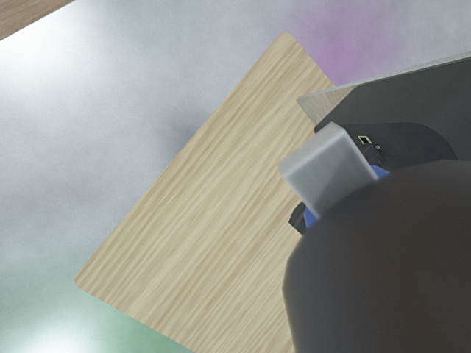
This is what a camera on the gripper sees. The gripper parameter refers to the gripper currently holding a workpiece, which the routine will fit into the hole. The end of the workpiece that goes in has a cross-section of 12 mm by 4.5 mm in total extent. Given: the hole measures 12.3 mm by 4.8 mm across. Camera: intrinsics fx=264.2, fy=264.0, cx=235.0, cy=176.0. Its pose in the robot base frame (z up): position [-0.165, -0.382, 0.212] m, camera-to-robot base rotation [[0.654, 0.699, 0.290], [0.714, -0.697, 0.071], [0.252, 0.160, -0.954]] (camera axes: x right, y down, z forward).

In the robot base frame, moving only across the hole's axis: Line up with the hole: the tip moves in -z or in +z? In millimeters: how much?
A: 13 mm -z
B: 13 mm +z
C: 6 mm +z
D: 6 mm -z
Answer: D

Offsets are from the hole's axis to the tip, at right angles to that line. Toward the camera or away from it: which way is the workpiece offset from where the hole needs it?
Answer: Toward

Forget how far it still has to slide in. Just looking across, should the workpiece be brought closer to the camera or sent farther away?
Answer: farther away

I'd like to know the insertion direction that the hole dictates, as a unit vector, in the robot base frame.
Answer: [0.00, 1.00, 0.00]

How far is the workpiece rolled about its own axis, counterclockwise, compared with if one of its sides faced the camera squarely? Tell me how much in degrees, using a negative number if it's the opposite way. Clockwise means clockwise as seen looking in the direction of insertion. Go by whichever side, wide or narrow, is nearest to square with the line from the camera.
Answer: -35.6

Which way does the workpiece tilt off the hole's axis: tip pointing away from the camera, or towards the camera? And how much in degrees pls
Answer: 6.4 degrees towards

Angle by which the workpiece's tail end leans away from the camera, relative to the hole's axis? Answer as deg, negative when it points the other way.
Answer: 6.4

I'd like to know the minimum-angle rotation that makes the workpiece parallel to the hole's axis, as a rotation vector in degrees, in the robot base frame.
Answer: [-5, 0, -4]

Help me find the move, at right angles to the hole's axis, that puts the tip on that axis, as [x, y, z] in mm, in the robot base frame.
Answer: [-0.6, 0.0, -5.6]
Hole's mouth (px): (369, 146)
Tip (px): (375, 151)
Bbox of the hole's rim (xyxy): [359, 136, 379, 156]
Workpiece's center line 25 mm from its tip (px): (337, 191)
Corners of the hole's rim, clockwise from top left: (359, 136), (366, 137), (379, 156), (372, 155)
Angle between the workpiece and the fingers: 75.2 degrees
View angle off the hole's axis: 63.0 degrees
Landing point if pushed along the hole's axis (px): (379, 148)
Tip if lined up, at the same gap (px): (366, 149)
